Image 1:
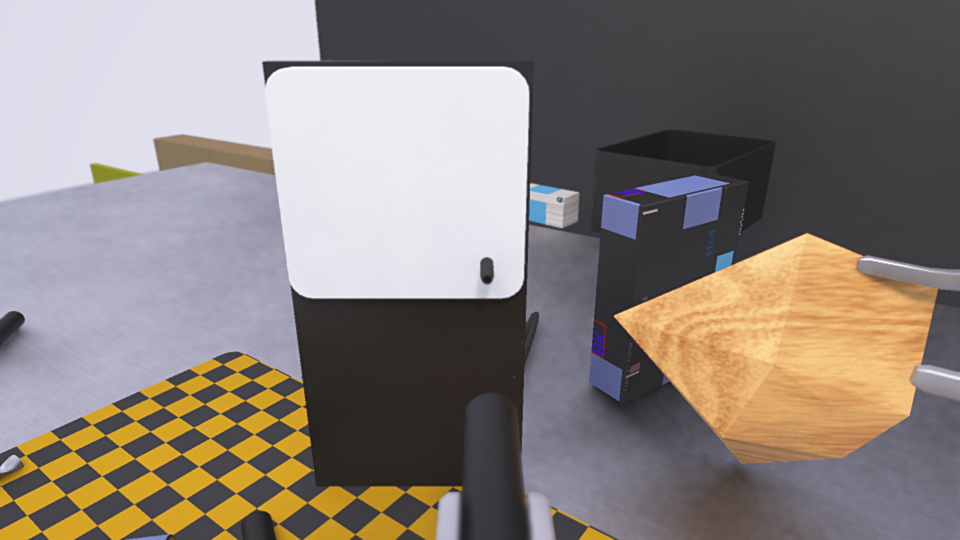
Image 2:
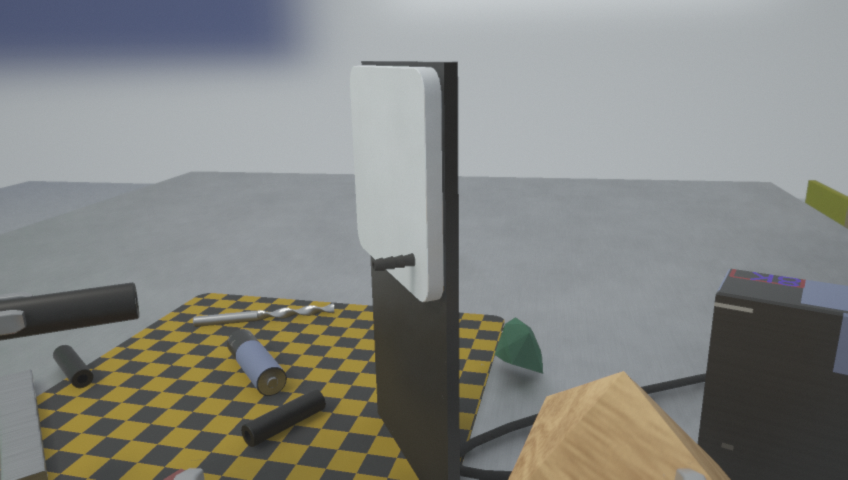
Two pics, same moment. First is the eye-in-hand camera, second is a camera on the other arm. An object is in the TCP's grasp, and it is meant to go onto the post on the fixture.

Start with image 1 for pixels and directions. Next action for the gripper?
It's lined up and straight, so push it straight on.
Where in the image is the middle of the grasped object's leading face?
[491, 414]
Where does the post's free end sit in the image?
[487, 279]
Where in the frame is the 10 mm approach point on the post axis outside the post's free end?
[487, 294]
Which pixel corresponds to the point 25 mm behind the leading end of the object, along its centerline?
[494, 515]
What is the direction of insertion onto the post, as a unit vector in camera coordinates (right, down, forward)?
[0.00, -0.37, 0.93]
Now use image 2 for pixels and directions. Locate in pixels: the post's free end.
[373, 265]
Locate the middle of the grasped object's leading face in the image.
[136, 300]
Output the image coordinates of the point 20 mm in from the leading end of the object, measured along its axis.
[48, 313]
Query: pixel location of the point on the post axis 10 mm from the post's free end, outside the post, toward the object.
[340, 270]
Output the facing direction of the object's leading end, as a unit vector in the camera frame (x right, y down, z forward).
[0.92, -0.13, 0.36]
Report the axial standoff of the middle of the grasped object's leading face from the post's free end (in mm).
64.2 mm
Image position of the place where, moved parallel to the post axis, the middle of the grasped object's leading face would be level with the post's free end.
[373, 265]
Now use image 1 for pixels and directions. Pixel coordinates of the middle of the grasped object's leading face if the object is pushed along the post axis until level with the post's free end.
[487, 279]
